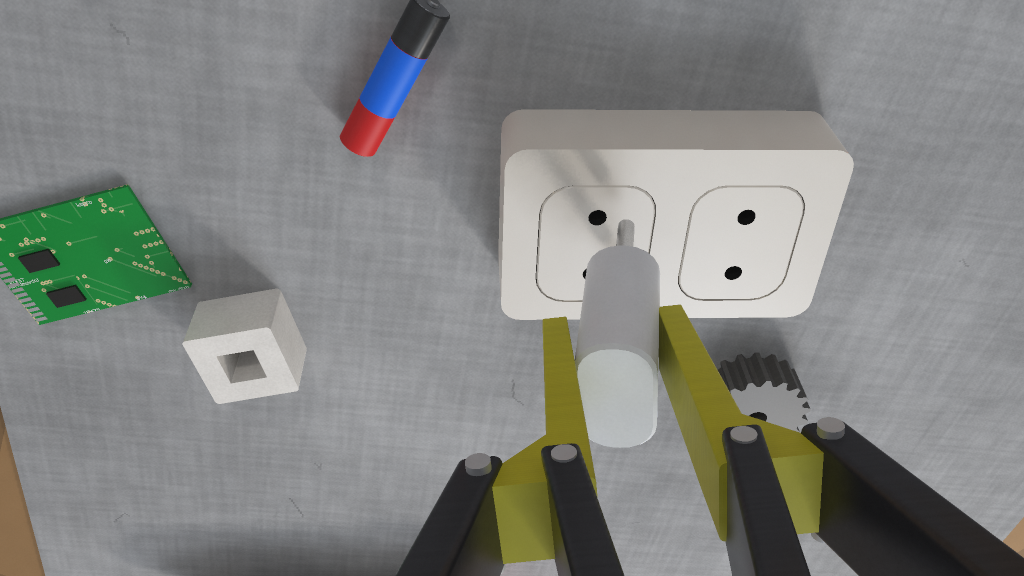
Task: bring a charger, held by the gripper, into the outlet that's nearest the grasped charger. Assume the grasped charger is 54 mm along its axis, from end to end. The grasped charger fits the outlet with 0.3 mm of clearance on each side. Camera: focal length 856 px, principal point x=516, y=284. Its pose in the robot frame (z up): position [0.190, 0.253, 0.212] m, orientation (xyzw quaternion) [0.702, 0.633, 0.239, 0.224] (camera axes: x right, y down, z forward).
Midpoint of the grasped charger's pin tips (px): x=626, y=254
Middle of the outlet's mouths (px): x=594, y=246
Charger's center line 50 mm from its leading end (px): x=616, y=387
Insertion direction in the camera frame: [-0.05, -0.62, 0.79]
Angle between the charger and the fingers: 17°
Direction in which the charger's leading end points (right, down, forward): [0.14, -0.63, 0.77]
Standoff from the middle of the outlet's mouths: 6 mm
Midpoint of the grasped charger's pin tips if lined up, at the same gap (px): x=596, y=258
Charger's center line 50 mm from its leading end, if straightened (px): x=661, y=385
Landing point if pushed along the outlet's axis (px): x=623, y=242
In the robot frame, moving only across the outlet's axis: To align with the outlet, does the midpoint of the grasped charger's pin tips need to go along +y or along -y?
-y
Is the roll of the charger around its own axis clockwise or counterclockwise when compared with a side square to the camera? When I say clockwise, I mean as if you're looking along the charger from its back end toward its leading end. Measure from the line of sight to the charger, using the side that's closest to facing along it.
Counterclockwise
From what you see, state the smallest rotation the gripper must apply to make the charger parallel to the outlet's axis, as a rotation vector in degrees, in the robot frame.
[-11, 0, 0]
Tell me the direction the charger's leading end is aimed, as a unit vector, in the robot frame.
[0.00, 0.20, -0.98]
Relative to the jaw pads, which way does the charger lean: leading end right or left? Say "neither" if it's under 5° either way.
Right
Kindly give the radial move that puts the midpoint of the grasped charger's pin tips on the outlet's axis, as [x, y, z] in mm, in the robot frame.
[0.6, -8.1, 0.0]
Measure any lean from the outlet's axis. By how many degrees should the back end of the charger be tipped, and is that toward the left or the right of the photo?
11°, toward the right.
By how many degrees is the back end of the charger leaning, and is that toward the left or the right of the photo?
11°, toward the left.
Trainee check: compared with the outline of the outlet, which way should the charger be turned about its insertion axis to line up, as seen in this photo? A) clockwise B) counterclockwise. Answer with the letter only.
A
